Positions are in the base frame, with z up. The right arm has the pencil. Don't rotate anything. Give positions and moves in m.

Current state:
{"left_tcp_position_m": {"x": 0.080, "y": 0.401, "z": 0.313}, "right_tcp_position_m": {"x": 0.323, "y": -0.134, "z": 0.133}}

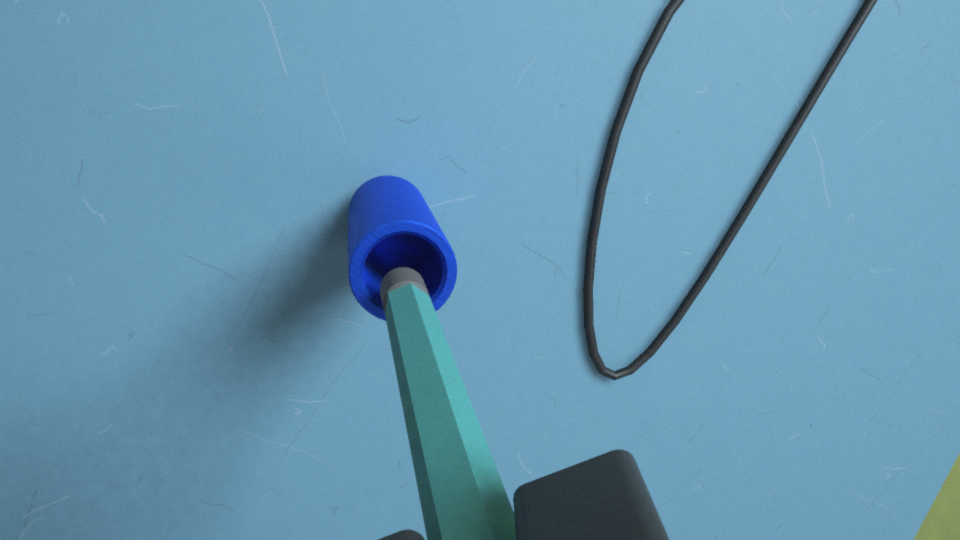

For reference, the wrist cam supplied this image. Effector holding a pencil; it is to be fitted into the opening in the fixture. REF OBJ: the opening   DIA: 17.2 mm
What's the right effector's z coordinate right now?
0.133

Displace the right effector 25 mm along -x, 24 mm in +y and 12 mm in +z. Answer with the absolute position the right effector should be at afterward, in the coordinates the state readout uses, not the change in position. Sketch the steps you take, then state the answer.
Now at {"x": 0.323, "y": -0.134, "z": 0.133}
Move by {"x": -0.025, "y": 0.024, "z": 0.012}
x: 0.323 - 0.025 = 0.298
y: -0.134 + 0.024 = -0.110
z: 0.133 + 0.012 = 0.145
=> {"x": 0.298, "y": -0.110, "z": 0.145}
